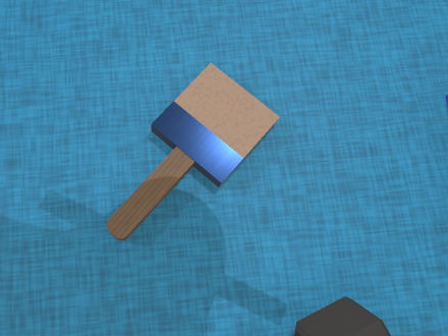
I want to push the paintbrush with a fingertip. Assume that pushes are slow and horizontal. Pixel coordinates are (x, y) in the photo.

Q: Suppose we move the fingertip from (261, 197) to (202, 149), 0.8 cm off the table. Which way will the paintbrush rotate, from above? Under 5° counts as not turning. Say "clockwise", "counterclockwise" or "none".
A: none
